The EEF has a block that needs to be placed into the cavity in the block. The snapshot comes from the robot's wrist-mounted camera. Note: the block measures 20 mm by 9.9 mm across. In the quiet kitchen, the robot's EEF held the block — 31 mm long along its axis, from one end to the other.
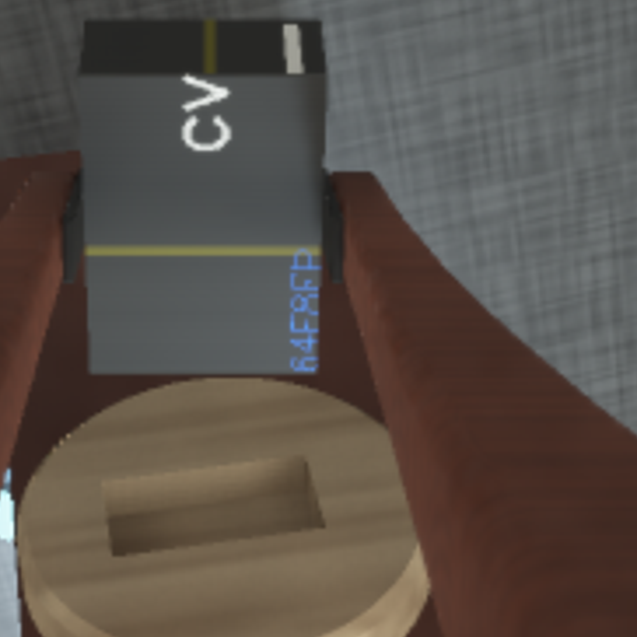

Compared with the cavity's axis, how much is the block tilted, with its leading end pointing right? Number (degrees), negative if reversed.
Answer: -3
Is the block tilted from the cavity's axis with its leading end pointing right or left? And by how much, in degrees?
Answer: left, 3°
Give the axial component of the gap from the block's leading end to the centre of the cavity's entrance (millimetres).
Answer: 22 mm
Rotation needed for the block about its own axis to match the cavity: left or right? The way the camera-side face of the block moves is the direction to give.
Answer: right
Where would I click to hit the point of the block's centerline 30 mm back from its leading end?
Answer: (203, 51)
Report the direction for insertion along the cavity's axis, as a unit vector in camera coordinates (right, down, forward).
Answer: [0.05, 0.86, 0.51]
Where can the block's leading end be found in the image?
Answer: (203, 340)
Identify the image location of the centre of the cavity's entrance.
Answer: (211, 504)
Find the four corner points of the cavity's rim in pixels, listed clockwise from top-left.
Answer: (101, 481), (305, 454), (325, 527), (112, 557)
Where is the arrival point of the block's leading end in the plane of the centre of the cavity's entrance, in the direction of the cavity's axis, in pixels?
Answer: (214, 517)
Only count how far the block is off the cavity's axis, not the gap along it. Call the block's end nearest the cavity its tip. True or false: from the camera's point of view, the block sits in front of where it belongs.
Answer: True
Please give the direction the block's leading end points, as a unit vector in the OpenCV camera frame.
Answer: [0.00, 0.86, 0.51]
